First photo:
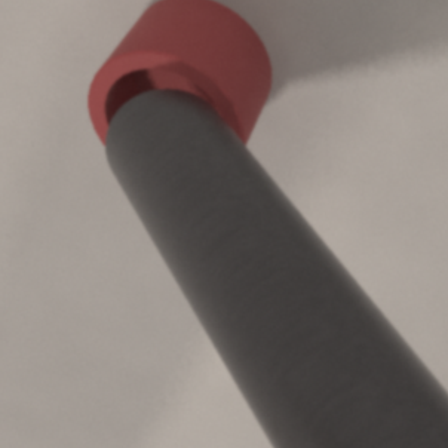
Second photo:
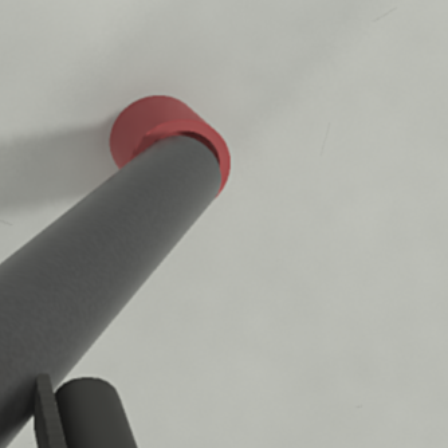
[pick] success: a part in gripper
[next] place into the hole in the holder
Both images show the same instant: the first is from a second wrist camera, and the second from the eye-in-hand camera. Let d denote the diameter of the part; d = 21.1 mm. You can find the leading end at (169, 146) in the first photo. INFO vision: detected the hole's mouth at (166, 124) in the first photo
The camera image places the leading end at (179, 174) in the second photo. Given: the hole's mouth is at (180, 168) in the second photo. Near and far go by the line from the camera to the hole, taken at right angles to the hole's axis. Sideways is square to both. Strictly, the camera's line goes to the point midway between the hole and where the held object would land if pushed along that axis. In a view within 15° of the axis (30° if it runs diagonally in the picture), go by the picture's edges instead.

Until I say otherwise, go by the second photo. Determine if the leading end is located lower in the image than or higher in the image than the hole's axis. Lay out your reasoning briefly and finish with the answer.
Leading end at (179, 174), hole at (180, 168)
Gap along the axis ≈ 6.7 mm
Pushed straight in, it lands at (172, 165)
Its miss has a component of 2.6 px up in the image
Scale that way ≈ 3.53 px/mm
Offset = 2.6 / 3.53 = 0.7 mm
=> higher
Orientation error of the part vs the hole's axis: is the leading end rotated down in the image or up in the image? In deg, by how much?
1° down
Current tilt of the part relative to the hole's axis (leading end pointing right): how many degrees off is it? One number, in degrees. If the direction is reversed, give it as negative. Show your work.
Leading end at (179, 174)
50 mm back along its center line: (111, 241)
If it were straight, that would be at (252, 261)
The difference has a component of 130.5 px left
At about 4.84 px/mm, that's 130.5 / 4.84 = 27.0 mm
Its rear end leans asin(27.0 / 50) = 33° that way, so its leading end points right
=> 33
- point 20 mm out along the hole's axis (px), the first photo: (131, 183)
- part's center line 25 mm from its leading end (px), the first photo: (215, 212)
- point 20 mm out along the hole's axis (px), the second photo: (204, 196)
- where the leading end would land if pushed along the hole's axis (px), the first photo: (179, 128)
